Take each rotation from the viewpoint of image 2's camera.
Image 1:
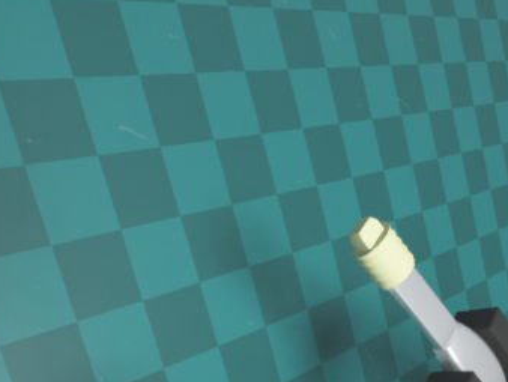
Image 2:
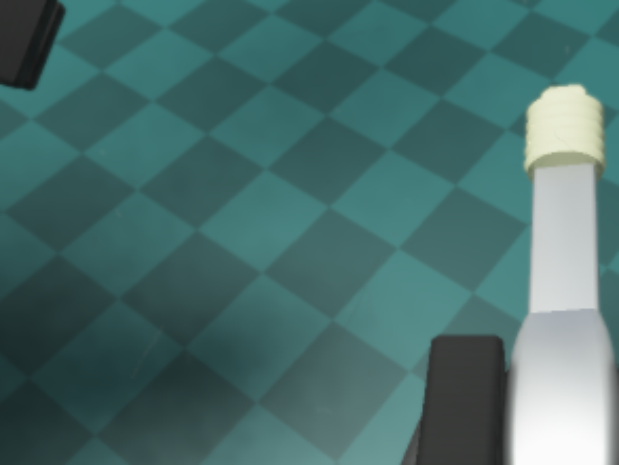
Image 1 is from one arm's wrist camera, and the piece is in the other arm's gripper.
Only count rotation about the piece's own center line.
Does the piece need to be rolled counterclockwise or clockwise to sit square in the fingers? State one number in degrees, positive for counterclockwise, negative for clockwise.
-8
